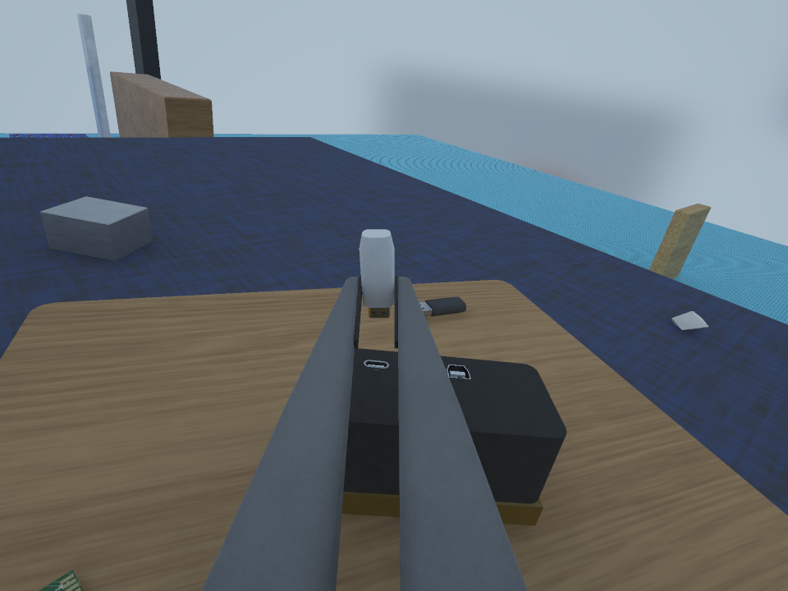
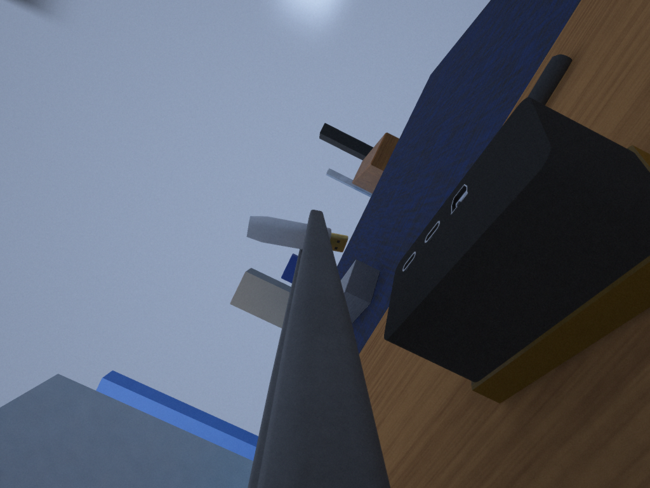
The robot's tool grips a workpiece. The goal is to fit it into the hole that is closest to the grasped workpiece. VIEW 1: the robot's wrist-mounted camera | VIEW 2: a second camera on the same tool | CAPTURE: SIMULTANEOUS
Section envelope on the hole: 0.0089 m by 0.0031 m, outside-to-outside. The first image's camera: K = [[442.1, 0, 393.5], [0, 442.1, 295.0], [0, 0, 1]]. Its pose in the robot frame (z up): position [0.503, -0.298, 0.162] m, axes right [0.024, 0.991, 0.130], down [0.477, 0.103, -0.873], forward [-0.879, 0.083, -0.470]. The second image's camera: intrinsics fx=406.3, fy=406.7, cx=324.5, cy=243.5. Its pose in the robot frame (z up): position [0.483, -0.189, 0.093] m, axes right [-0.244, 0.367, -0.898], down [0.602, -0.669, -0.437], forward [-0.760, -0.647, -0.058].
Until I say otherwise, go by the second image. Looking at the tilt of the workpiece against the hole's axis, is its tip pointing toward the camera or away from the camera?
away
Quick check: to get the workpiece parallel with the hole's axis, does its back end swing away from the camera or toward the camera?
away
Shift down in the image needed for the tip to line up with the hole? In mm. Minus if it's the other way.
-4.9
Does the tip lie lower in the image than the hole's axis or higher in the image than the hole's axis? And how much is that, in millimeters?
lower, 4.9 mm
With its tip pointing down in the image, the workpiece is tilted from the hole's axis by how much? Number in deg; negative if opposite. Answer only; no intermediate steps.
-15
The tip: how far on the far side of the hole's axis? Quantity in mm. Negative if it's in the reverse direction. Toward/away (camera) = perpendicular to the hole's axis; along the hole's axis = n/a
-3.1
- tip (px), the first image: (379, 316)
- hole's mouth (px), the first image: (376, 364)
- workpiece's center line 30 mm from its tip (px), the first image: (376, 252)
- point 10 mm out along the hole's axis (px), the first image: (379, 344)
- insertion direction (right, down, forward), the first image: [-0.13, 0.87, 0.47]
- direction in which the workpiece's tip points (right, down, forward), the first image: [0.00, 0.73, 0.69]
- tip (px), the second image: (345, 244)
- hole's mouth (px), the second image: (409, 261)
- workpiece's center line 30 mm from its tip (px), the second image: (269, 230)
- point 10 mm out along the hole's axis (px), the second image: (386, 250)
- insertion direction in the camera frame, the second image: [0.90, 0.44, 0.06]
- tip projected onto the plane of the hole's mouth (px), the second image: (405, 273)
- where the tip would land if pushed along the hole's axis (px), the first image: (371, 372)
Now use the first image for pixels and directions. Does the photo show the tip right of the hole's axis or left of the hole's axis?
left
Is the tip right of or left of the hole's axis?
left
